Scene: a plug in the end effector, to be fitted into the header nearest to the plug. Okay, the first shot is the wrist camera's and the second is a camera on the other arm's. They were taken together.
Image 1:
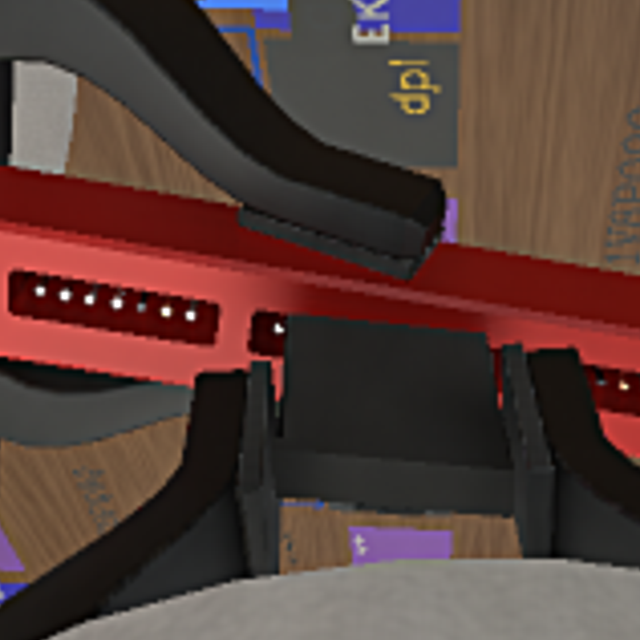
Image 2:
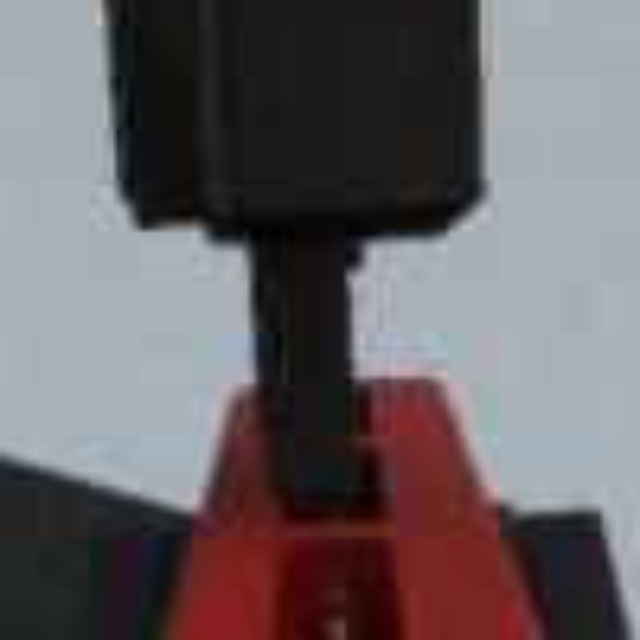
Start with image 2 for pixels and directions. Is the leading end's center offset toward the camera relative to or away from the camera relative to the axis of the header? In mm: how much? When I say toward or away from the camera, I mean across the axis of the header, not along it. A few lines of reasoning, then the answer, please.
Image 2: leading end at (304, 467), header at (333, 483)
Image 1: leading end at (385, 341), header at (351, 347)
Let g be the gap along the axis, d the offset away from image 2's camera, and s the offset to the right in image 2
s ≈ -1.8 mm
In image 2 it looks 1.1 mm out along the axis: 0.98 g + 0.19 d = 1.1
In image 1 it looks 4.0 mm across the axis (right is positive): 0.99 d - 0.15 s = 4.0
Solving: g = 0.4 mm, d = 3.8 mm
Answer: 3.8 mm away
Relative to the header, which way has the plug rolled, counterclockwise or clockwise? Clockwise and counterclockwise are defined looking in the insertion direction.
counterclockwise
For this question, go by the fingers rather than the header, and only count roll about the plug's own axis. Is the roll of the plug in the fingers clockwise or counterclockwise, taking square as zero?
clockwise
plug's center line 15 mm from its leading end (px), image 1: (389, 411)
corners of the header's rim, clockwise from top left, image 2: (287, 450), (377, 446), (388, 522), (280, 527)
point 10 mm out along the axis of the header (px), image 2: (325, 326)
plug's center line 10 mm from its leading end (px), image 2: (296, 314)
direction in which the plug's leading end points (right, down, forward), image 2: [0.05, 0.97, 0.25]
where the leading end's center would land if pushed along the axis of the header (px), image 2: (305, 473)
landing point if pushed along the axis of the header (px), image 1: (385, 339)
